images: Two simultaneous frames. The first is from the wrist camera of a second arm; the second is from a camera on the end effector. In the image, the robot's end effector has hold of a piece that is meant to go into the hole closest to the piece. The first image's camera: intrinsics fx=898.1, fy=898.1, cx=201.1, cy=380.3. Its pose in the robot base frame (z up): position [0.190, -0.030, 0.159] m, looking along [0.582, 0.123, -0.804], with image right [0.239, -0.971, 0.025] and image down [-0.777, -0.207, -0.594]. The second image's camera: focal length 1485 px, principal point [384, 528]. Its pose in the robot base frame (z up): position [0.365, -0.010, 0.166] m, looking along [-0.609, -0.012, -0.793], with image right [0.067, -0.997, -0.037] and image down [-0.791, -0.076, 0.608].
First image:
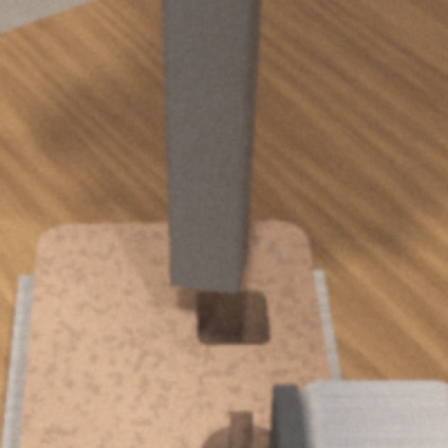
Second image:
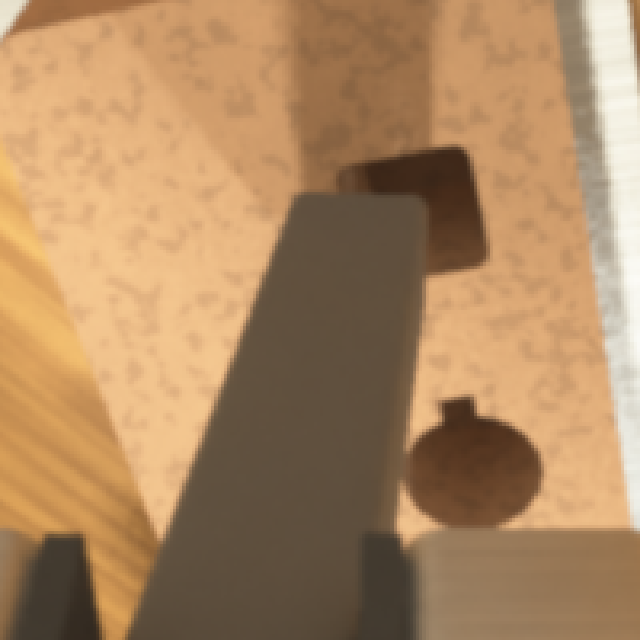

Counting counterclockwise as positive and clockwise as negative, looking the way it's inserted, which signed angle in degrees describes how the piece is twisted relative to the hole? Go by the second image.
-13°

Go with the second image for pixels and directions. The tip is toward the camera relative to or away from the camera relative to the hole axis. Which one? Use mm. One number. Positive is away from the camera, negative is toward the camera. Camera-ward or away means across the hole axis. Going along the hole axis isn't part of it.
-0.8

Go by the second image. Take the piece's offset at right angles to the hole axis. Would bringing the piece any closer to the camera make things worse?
Yes

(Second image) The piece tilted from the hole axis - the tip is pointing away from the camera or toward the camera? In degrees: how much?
6° away
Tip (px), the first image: [209, 266]
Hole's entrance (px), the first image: [232, 317]
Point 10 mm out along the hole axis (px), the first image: [235, 280]
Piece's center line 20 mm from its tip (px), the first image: [210, 172]
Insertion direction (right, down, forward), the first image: [-0.02, 0.59, 0.80]
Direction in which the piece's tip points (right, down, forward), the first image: [0.00, 0.68, 0.74]
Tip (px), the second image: [358, 259]
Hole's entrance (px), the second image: [413, 217]
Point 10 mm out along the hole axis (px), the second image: [411, 264]
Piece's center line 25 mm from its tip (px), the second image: [330, 376]
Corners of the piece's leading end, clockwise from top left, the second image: [289, 191], [427, 196], [424, 324], [293, 319]
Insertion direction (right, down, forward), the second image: [0.04, -0.61, 0.79]
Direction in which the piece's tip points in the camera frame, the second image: [0.08, -0.52, 0.85]
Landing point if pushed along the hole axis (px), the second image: [364, 206]
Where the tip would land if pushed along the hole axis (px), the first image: [207, 308]

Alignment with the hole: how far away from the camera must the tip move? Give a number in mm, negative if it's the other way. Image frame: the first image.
-1.7
